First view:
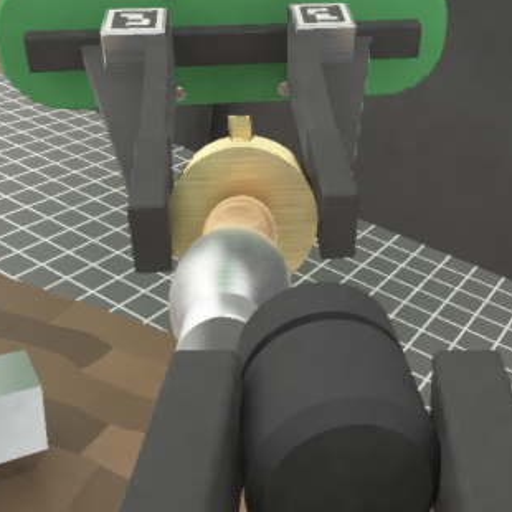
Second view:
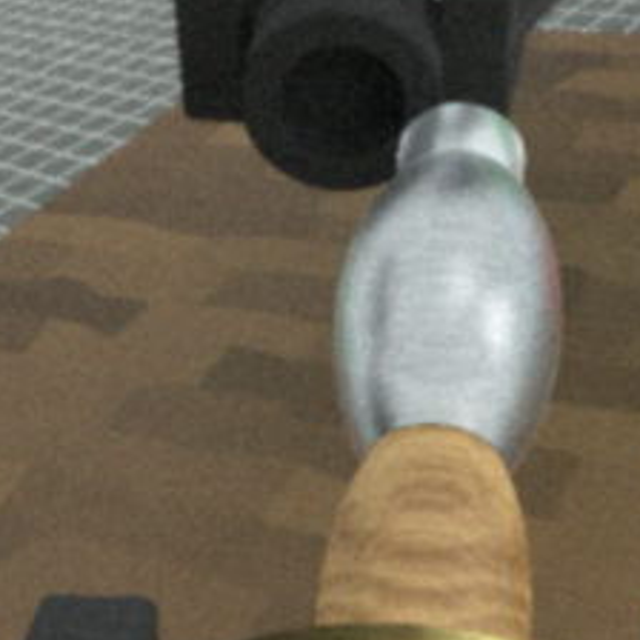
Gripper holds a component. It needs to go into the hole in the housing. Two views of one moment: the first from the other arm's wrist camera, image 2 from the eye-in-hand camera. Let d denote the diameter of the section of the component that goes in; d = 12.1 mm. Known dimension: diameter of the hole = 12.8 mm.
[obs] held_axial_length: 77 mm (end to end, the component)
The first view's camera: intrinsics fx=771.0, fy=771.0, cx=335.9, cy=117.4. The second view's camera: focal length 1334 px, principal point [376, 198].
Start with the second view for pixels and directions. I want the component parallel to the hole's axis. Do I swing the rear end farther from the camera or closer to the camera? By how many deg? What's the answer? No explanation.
9° closer

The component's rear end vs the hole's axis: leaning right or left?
left

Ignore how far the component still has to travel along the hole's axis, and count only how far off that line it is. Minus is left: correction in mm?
-12.0 mm

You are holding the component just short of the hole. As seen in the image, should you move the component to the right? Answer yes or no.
No

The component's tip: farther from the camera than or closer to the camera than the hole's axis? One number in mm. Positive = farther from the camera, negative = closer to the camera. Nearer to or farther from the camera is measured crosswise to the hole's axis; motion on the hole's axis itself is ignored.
2.6

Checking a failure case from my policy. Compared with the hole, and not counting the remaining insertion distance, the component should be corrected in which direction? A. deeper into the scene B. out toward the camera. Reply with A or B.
B
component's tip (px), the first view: [221, 358]
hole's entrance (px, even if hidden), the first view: [316, 350]
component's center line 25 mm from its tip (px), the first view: [232, 286]
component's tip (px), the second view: [461, 150]
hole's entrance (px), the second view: [341, 105]
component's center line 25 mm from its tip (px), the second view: [446, 334]
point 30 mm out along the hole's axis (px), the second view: [324, 274]
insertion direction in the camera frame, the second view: [0.02, -0.51, 0.86]
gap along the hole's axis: 4.2 mm
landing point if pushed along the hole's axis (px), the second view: [460, 130]
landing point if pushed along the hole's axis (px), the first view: [222, 378]
